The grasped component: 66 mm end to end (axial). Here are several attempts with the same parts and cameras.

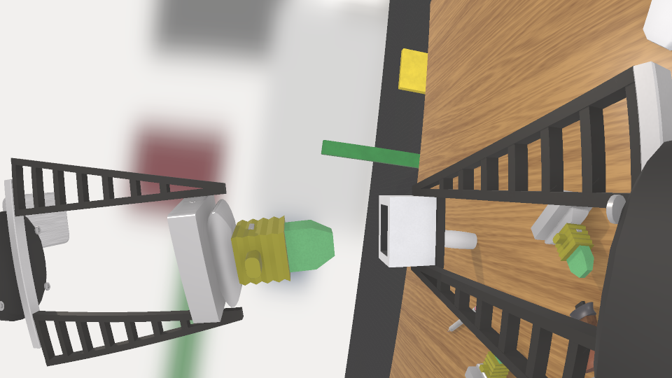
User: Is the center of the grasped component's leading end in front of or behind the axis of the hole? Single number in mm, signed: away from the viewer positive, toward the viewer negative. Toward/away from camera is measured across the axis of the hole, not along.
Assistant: -4.1
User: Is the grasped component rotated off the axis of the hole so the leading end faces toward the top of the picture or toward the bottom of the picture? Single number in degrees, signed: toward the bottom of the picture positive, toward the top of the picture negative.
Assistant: -6
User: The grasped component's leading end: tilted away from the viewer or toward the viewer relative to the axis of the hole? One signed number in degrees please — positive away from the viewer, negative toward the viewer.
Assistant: -1
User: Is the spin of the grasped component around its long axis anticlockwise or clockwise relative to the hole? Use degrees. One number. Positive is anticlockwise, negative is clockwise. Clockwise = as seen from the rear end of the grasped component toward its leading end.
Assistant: -14

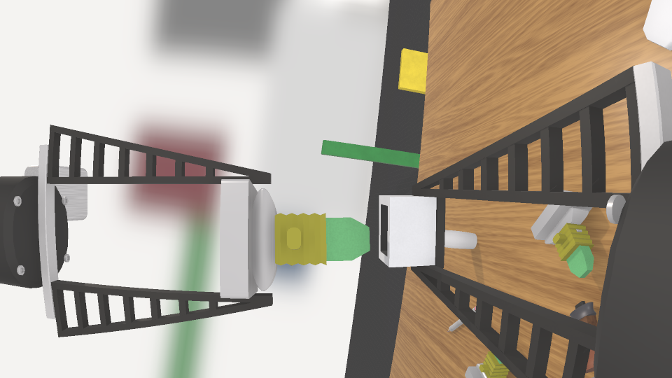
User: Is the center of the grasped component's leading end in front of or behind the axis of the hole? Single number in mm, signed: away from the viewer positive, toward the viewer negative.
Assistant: 2.5
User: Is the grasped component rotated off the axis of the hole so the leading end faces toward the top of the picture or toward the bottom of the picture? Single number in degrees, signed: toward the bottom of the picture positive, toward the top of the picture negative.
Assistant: 0
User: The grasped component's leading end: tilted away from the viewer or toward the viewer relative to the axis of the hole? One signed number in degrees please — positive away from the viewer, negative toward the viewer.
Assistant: 0
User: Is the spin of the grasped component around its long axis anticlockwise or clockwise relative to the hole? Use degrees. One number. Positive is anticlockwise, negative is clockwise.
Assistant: 11

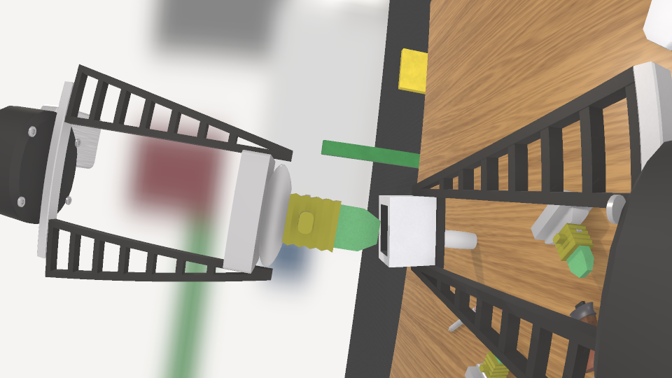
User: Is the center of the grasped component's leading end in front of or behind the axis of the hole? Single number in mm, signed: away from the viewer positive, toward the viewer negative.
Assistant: 2.1
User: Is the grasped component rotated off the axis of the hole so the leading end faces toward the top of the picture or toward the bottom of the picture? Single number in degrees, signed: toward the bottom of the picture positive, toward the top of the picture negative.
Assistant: 10
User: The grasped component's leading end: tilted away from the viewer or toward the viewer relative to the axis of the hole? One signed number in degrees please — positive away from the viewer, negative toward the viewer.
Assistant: 1
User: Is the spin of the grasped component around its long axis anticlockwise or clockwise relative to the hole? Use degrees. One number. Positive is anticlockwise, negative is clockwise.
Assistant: 1

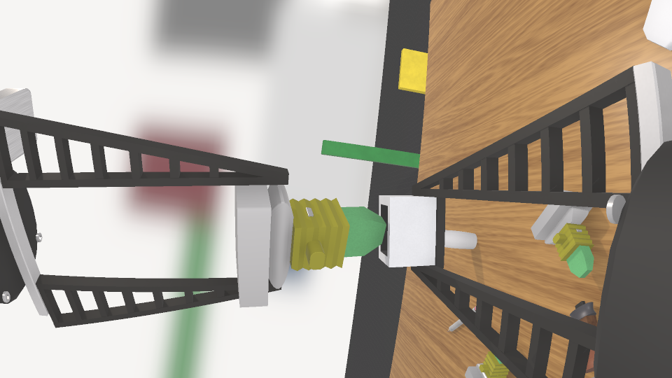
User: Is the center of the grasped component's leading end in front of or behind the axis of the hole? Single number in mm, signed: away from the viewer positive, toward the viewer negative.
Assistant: -1.9
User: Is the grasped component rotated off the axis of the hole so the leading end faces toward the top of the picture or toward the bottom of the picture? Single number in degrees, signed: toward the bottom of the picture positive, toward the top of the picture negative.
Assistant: -2
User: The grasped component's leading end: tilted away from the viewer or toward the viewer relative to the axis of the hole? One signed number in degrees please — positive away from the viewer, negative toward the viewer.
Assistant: 11
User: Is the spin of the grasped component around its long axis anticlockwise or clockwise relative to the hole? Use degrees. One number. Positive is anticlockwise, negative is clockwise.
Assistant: -29
